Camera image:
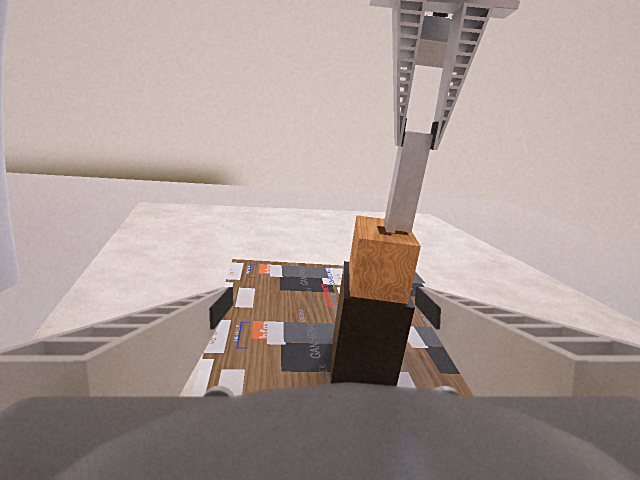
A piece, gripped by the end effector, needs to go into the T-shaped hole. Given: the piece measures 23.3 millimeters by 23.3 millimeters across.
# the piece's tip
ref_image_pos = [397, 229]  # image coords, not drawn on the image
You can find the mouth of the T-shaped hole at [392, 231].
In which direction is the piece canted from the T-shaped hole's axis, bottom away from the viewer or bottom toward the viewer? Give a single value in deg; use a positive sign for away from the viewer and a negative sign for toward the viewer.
2
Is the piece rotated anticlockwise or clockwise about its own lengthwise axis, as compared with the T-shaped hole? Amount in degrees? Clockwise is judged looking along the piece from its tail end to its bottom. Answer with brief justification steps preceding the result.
Across its bottom, its midline runs from [385, 228] to [410, 231]
Matched to the T-shaped hole, that would run from [385, 228] to [410, 231]
So it's rolled about 0°
Answer: 0°
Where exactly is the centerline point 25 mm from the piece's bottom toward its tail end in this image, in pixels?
[403, 203]
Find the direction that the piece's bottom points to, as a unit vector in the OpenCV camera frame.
[-0.11, 0.92, 0.37]
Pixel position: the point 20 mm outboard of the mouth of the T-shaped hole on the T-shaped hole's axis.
[396, 210]
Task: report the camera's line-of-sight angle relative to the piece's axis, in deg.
72
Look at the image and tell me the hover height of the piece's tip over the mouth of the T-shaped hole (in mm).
2.6
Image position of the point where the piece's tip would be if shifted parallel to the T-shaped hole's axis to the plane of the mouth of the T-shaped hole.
[397, 232]
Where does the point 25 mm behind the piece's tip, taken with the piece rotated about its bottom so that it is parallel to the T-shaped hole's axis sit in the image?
[403, 202]
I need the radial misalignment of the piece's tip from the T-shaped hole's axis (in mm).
4.1
